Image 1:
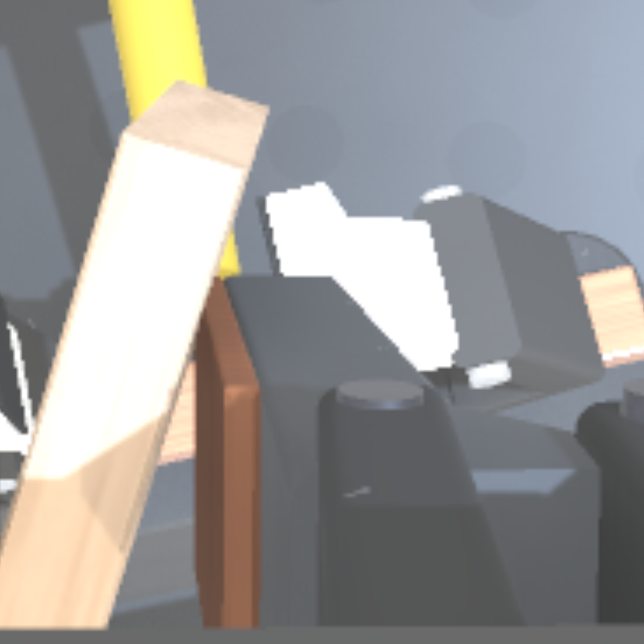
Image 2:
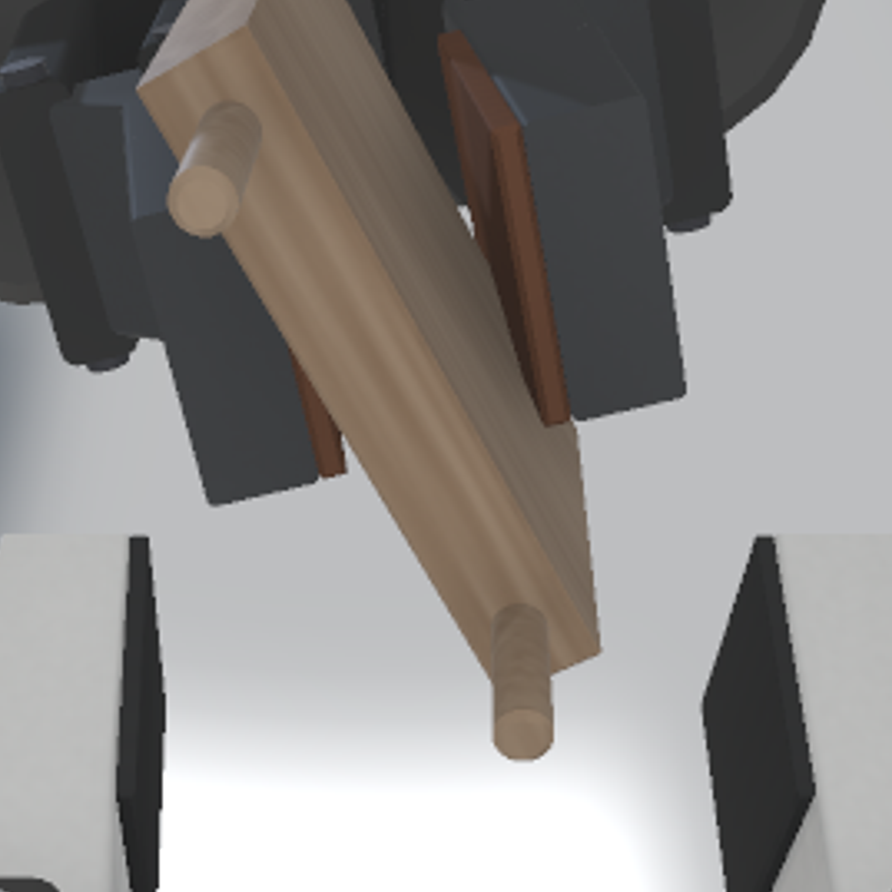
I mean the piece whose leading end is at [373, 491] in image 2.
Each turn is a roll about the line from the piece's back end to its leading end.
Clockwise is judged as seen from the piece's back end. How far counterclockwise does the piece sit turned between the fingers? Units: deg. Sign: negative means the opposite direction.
-17
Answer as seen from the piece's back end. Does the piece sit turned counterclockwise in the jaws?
no
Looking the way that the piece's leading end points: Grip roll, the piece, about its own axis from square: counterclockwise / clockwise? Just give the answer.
clockwise
